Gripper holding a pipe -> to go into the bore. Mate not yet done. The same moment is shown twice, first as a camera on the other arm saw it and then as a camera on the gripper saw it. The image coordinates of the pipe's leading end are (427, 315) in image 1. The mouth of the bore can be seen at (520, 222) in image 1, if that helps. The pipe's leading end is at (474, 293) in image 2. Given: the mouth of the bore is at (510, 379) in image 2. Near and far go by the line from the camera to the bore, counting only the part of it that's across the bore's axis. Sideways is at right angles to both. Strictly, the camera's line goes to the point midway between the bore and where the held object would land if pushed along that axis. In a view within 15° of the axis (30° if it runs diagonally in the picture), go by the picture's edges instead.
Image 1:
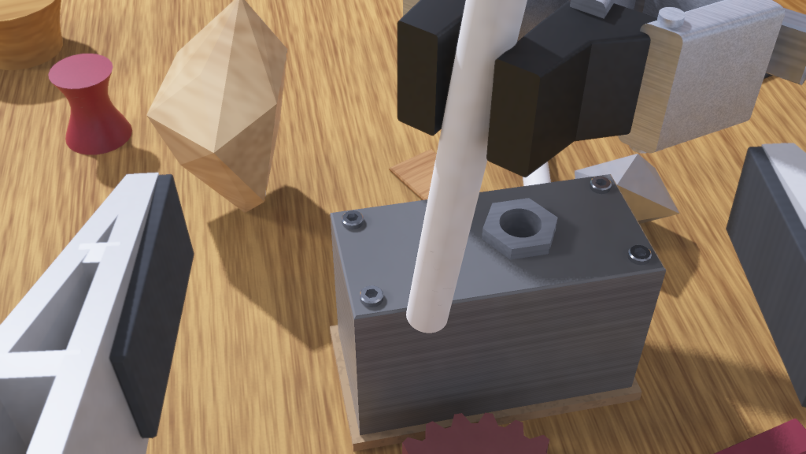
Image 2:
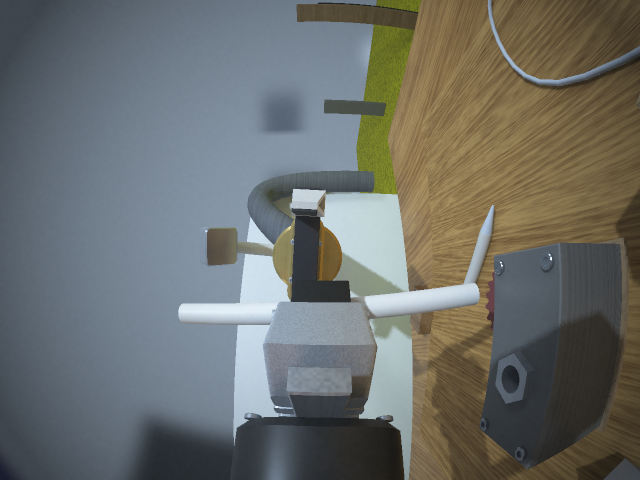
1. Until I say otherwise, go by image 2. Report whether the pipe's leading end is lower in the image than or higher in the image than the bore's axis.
Higher
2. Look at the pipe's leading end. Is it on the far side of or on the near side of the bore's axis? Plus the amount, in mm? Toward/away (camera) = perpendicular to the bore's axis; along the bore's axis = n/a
Far side, 19.6 mm
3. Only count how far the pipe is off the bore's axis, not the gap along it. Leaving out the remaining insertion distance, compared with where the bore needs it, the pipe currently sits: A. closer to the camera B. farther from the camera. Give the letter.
B
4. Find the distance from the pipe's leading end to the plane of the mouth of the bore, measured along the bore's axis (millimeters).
1.8 mm
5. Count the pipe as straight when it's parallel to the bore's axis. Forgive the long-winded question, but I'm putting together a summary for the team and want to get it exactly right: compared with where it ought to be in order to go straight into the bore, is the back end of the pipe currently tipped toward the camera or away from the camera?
Away
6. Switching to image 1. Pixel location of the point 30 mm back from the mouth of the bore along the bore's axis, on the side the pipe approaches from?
(531, 134)
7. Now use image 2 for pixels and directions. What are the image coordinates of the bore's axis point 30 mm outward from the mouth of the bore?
(443, 394)
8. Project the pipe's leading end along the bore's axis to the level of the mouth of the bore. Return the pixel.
(477, 293)
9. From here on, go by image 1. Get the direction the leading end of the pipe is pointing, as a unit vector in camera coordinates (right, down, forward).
[-0.11, 0.67, 0.74]
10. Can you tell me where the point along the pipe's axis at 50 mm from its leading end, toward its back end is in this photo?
(459, 167)
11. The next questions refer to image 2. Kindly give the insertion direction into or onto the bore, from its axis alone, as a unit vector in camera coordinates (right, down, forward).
[1.00, 0.02, -0.01]
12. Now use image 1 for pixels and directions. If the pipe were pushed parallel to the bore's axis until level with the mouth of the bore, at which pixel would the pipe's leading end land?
(426, 320)
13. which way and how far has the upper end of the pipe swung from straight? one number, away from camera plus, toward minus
-3°
